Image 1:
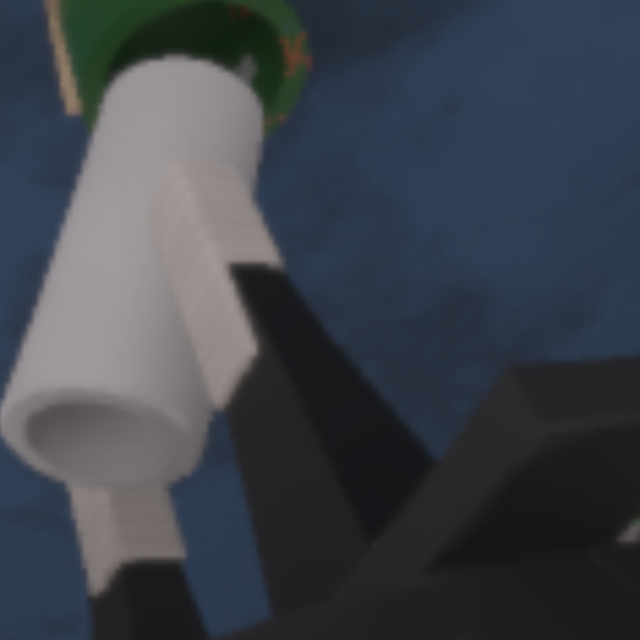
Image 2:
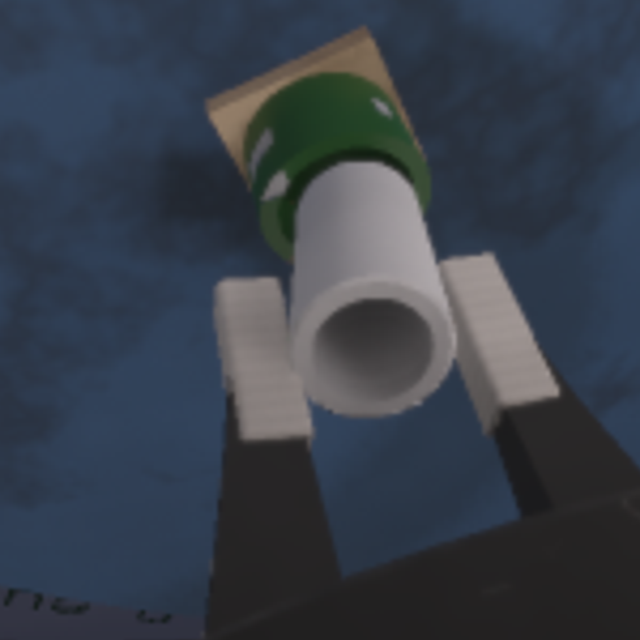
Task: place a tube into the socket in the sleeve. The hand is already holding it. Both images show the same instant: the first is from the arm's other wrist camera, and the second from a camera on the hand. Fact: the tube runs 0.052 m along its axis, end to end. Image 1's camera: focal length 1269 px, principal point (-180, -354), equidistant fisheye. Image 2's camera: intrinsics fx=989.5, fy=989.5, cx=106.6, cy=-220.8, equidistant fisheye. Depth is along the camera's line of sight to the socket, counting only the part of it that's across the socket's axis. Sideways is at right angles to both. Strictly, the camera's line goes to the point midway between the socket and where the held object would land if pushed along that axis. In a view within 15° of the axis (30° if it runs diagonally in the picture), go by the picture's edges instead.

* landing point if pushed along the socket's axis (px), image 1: (168, 80)
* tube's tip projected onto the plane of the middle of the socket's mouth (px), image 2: (346, 188)
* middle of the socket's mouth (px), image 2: (347, 205)
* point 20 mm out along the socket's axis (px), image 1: (230, 167)

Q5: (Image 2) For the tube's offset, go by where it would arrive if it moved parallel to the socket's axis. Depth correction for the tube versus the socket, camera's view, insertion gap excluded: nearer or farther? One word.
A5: farther

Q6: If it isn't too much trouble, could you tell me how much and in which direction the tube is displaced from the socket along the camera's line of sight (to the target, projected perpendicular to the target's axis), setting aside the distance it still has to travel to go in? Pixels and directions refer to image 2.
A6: 4 mm toward the camera
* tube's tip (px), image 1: (182, 119)
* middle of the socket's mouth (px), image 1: (196, 80)
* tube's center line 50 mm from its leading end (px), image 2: (371, 344)
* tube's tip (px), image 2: (357, 218)

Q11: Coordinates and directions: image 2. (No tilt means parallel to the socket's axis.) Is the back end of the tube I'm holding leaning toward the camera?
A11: Yes.

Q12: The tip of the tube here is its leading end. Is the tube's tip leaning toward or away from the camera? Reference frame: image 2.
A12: It's leaning away from the camera.

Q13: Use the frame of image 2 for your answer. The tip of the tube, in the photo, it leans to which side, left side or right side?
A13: right

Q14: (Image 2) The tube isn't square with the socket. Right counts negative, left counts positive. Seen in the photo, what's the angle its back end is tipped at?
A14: 5.0°
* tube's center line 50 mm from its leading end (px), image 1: (102, 427)
